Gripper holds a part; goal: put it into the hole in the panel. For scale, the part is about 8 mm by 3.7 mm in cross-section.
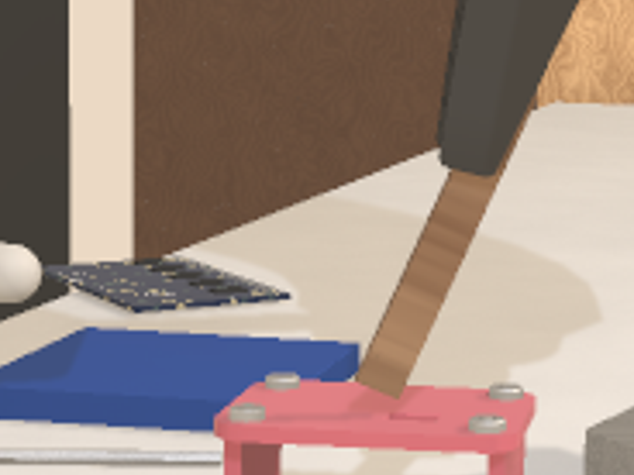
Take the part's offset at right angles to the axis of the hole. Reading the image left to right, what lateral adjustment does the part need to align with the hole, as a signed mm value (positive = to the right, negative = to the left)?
+6 mm
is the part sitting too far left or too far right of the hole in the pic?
too far left
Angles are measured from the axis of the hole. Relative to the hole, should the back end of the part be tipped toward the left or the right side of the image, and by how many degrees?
Toward the left side, 23 degrees
